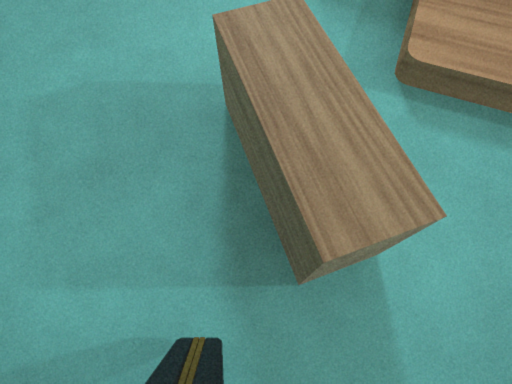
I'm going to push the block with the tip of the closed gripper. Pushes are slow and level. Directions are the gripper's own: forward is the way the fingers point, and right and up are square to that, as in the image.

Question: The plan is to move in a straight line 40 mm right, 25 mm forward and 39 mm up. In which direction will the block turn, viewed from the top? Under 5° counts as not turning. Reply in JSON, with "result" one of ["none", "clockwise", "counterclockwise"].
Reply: {"result": "counterclockwise"}

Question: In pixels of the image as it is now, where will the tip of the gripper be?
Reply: [320, 201]
